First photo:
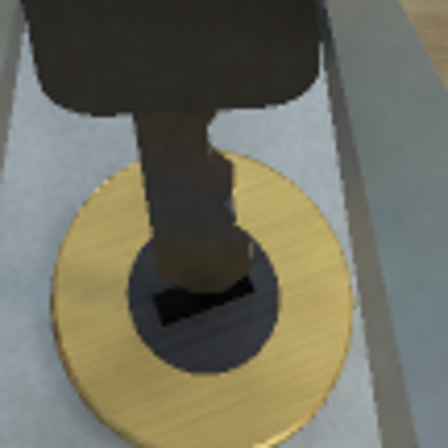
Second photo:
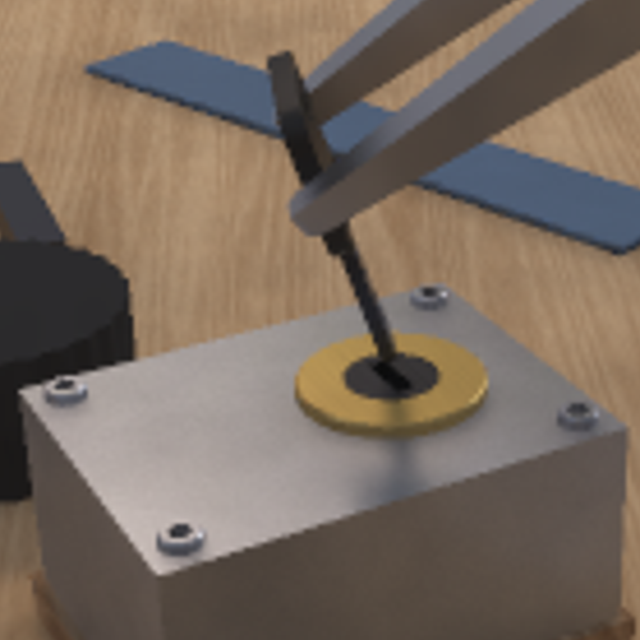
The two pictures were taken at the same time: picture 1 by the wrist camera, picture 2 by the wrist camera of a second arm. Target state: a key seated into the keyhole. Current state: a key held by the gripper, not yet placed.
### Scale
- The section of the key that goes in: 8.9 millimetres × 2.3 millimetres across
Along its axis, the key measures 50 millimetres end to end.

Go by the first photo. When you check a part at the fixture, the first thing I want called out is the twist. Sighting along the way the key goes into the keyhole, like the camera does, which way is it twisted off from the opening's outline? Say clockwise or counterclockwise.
clockwise
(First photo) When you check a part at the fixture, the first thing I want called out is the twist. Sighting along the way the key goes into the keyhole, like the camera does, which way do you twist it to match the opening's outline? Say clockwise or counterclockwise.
counterclockwise
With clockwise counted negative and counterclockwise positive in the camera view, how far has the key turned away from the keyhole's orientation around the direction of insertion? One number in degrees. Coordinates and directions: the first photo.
-21°
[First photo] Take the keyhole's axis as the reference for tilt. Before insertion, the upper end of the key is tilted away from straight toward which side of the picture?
Left
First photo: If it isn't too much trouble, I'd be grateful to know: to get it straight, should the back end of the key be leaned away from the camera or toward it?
Toward
